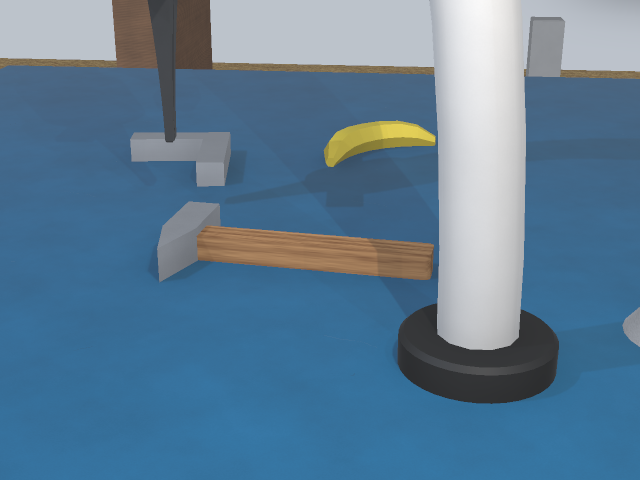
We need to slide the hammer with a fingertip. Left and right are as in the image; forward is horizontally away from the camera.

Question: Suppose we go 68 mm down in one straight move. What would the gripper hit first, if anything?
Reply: The table
